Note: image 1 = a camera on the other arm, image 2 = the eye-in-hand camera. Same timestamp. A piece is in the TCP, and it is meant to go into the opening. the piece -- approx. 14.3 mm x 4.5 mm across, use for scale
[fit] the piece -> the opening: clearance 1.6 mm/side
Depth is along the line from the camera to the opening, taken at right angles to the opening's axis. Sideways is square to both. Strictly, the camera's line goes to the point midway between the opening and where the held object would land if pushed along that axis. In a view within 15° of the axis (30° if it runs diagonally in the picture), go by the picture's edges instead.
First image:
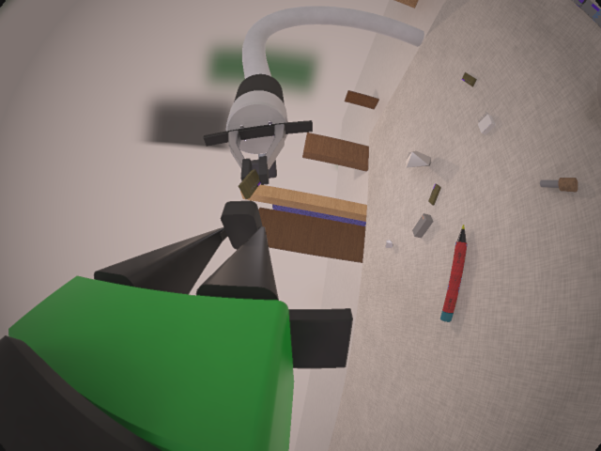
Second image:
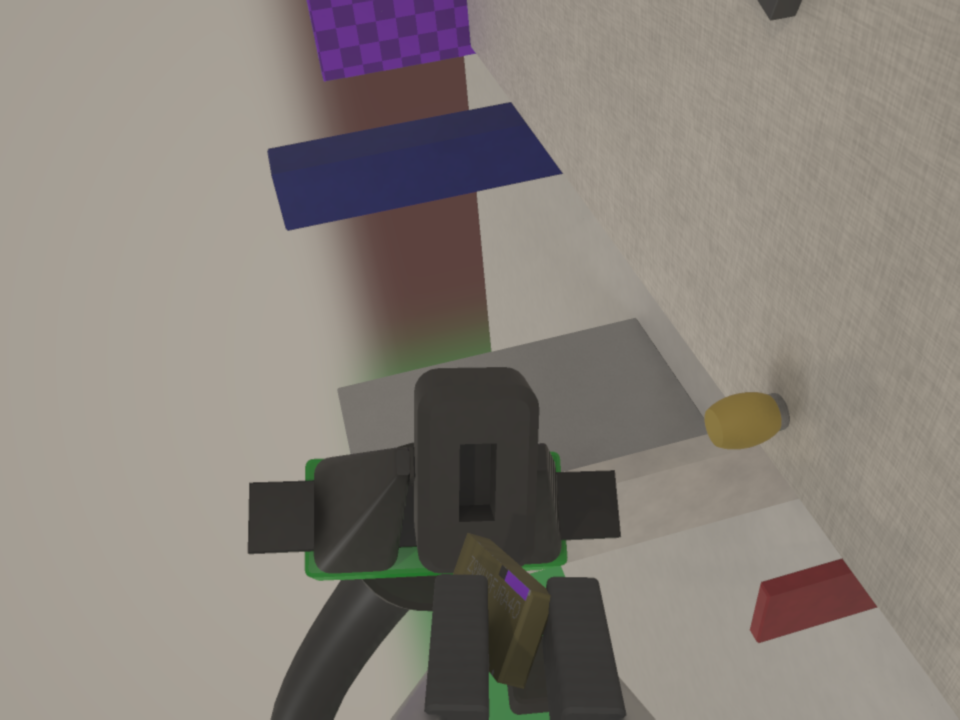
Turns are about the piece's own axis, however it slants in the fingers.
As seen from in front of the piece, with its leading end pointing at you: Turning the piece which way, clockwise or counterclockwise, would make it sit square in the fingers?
Clockwise
